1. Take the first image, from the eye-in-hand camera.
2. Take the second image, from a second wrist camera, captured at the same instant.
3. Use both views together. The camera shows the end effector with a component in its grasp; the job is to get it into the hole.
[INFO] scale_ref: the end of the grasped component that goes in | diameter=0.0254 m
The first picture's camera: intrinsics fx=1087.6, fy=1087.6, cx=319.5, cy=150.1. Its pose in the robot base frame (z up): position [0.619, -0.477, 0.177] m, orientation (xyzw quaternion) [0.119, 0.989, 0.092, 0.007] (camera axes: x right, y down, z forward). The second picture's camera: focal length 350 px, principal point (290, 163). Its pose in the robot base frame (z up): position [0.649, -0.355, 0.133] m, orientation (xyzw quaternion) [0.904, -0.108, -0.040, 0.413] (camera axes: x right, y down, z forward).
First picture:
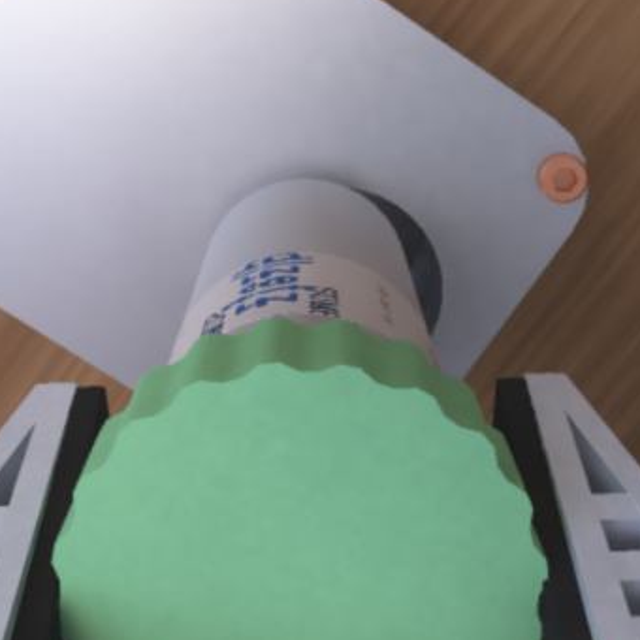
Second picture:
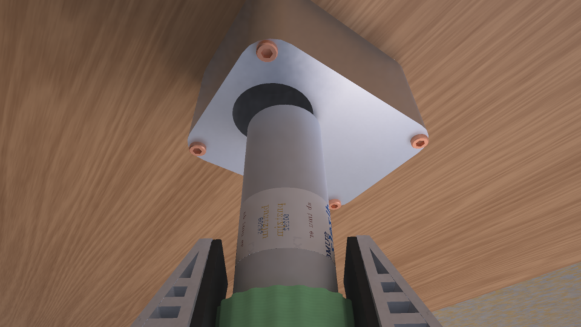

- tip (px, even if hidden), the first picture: (305, 275)
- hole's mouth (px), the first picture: (335, 292)
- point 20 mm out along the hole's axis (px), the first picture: (339, 347)
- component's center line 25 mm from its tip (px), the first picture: (304, 346)
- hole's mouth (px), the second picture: (273, 116)
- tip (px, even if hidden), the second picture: (284, 131)
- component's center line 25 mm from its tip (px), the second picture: (284, 188)
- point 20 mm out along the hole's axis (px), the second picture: (272, 159)
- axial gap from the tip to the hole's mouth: 3.8 mm
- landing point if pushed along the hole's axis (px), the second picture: (284, 123)
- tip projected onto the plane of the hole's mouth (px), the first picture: (305, 266)
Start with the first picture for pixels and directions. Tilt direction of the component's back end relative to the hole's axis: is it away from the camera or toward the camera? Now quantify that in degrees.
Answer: 0°
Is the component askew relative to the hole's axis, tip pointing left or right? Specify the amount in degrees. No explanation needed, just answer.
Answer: 0°
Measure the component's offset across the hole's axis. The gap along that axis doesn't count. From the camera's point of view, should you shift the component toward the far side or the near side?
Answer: The far side
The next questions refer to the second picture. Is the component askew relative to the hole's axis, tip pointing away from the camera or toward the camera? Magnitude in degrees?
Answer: 0°
